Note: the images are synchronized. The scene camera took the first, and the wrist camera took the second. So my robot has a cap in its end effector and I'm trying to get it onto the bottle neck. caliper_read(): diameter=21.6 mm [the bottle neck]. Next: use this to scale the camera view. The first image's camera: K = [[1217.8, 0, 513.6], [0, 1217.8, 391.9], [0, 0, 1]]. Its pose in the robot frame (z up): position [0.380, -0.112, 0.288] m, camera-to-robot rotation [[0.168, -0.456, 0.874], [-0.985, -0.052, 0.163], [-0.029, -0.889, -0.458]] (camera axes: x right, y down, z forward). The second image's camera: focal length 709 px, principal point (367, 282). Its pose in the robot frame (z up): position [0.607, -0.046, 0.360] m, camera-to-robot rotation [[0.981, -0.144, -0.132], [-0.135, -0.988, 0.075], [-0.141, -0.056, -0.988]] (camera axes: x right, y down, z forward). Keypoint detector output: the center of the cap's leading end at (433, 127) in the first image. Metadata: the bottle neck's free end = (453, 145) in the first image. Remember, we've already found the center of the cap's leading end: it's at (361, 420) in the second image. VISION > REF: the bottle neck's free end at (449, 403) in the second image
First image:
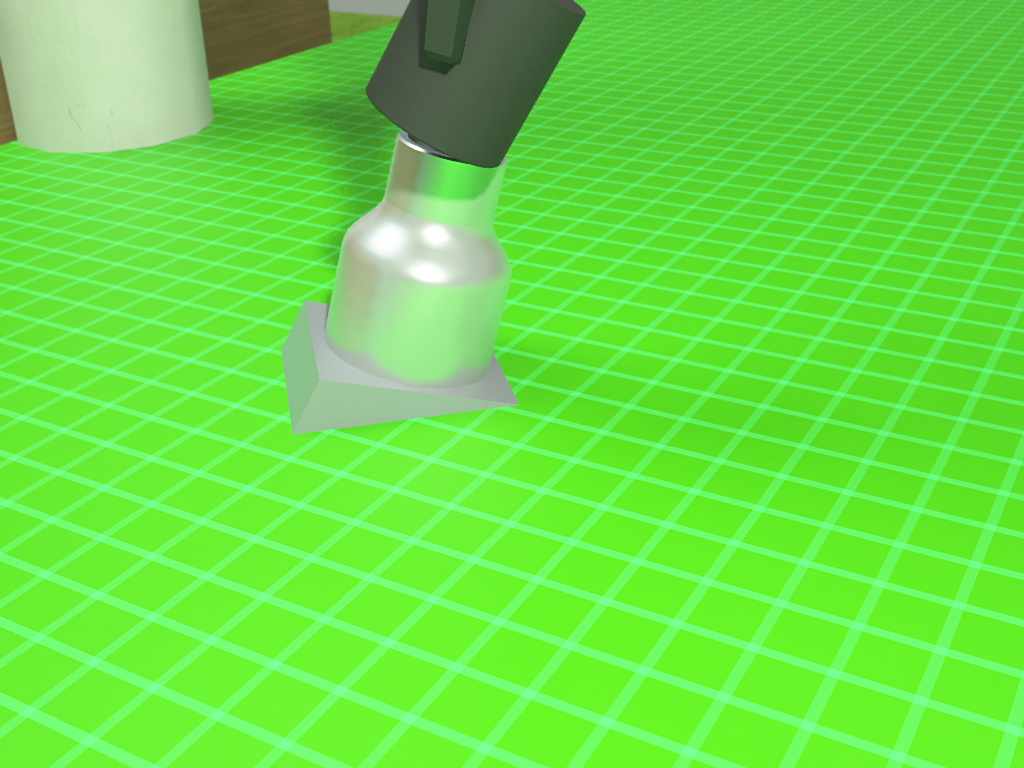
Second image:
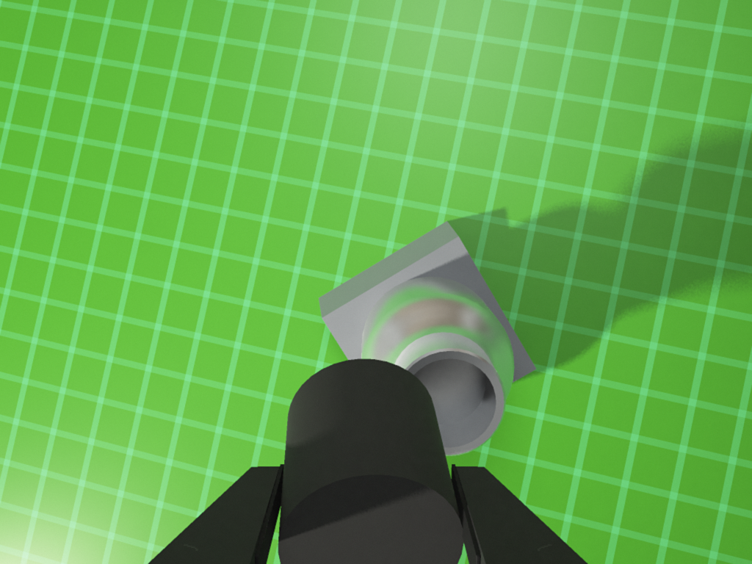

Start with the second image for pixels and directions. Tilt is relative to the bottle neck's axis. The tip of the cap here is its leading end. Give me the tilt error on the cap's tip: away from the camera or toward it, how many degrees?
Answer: Toward the camera, 16°
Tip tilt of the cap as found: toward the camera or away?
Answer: As found, the tip is tilted 16° toward the camera.
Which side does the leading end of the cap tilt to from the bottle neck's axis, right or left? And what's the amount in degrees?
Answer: Left, 1 degree
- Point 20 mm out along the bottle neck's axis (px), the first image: (477, 40)
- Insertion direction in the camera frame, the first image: [-0.24, 0.89, 0.39]
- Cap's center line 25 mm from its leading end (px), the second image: (369, 522)
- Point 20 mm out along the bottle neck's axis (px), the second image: (463, 446)
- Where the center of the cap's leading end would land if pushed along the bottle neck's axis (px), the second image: (361, 409)
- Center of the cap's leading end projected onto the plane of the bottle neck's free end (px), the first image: (426, 159)
